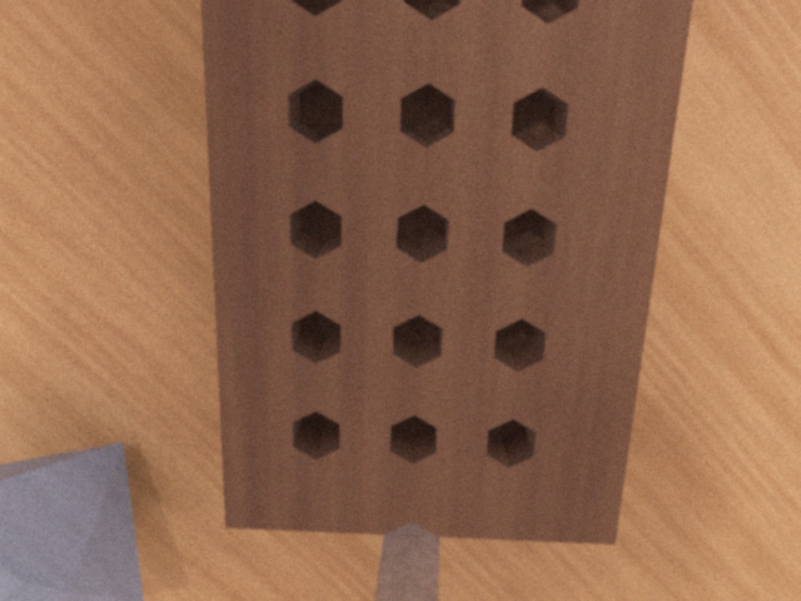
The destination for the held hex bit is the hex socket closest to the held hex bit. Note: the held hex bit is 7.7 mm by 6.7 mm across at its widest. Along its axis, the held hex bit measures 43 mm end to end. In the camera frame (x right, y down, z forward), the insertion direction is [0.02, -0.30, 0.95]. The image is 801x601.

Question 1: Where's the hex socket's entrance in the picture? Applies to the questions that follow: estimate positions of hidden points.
[413, 439]

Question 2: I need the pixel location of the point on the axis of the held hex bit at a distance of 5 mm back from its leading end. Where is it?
[409, 574]

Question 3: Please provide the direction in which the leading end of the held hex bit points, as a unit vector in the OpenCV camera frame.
[0.06, -0.28, 0.96]

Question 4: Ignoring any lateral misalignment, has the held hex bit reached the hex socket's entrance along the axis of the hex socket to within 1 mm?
No

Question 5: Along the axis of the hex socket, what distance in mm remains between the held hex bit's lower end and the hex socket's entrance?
19.8 mm

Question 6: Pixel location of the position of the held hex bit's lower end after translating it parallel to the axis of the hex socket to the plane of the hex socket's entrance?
[412, 463]

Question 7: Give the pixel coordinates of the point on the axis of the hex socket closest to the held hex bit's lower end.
[412, 519]

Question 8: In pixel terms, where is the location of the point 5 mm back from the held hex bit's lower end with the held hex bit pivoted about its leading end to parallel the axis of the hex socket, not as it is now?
[410, 575]

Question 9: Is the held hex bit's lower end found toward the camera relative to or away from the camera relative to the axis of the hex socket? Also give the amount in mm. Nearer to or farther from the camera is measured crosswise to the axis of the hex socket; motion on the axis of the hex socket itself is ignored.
Away, 4.0 mm

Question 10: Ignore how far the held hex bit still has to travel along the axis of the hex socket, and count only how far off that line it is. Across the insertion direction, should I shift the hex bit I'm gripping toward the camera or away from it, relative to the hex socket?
I should shift it toward the camera.
